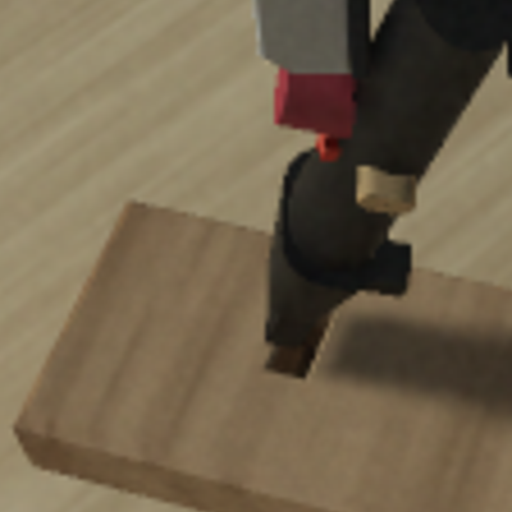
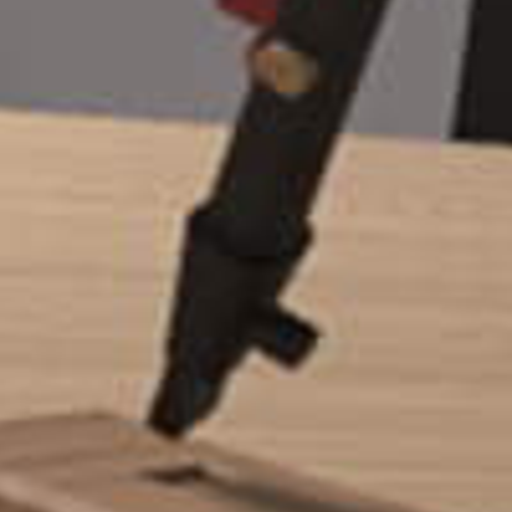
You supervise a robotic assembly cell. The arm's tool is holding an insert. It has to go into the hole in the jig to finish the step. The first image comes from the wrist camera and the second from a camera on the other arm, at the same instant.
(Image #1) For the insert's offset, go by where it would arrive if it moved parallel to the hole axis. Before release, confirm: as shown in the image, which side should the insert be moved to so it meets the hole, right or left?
Right
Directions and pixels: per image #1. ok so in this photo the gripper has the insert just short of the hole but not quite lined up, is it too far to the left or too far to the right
too far to the left
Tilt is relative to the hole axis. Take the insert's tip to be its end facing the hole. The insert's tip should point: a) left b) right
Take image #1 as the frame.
b
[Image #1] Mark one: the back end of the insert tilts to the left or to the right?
right
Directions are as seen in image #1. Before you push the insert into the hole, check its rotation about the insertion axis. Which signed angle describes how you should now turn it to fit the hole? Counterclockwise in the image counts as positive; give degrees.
-18°
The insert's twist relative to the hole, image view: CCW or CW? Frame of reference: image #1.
CCW
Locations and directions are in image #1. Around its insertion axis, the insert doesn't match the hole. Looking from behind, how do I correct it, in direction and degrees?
Clockwise by 18°
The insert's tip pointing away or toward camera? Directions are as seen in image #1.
away
